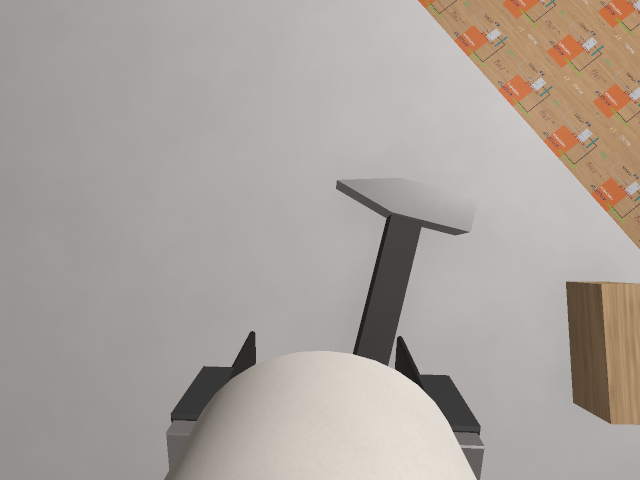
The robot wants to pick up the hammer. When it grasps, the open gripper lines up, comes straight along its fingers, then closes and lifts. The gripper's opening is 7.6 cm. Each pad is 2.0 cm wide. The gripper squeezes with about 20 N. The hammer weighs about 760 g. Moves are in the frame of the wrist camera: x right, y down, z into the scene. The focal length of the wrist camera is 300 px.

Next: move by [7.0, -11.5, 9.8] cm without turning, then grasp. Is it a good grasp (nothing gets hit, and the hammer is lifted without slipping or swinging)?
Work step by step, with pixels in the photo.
Open fingertips: [360, 176] and [448, 177]
Their height above the table: 2.6 cm
Way in: a finger hits the hammer at [358, 187].
Answer: No
